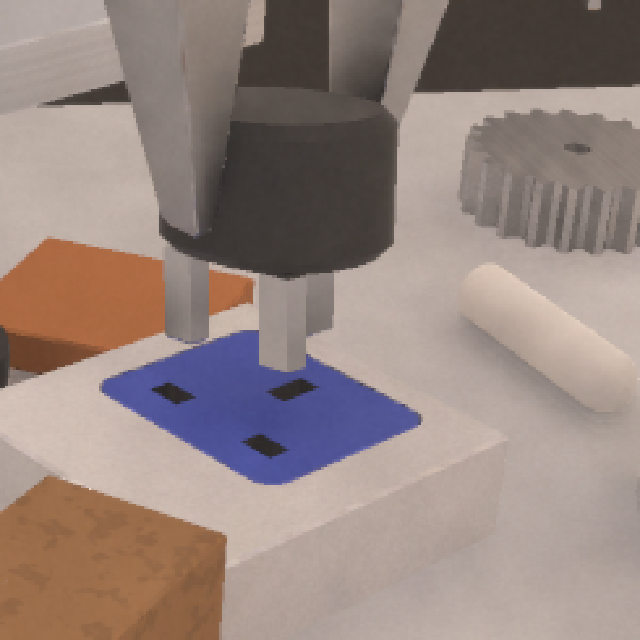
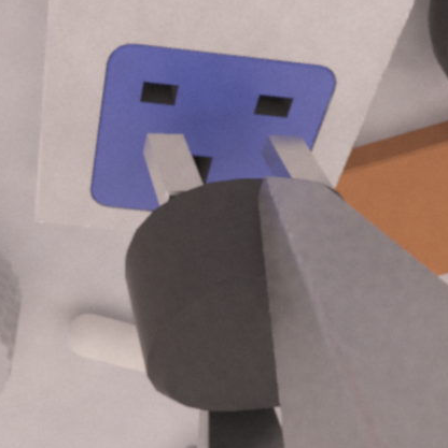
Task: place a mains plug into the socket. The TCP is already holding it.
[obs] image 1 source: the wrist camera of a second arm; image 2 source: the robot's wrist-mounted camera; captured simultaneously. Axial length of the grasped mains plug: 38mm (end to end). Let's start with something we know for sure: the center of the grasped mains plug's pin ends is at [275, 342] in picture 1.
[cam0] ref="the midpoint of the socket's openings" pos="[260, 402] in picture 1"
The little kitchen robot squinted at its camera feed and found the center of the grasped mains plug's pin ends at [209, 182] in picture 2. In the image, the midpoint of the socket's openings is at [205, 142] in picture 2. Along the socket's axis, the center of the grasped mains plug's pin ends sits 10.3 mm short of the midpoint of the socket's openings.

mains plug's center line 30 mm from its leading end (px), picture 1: [277, 155]
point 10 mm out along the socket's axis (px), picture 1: [264, 347]
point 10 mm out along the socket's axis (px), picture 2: [212, 171]
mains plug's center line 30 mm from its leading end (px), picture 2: [264, 313]
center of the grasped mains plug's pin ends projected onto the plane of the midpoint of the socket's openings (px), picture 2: [202, 152]
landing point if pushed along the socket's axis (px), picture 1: [271, 398]
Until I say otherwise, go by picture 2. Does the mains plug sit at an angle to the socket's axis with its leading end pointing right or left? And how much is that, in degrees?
left, 7 deg
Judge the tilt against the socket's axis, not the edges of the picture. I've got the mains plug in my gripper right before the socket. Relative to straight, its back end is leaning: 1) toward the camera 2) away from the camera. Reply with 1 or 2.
2
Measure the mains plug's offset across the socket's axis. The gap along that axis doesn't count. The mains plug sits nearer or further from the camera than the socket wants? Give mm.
Further, 2 mm.
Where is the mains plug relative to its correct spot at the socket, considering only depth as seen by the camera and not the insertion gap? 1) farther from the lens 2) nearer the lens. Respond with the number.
1
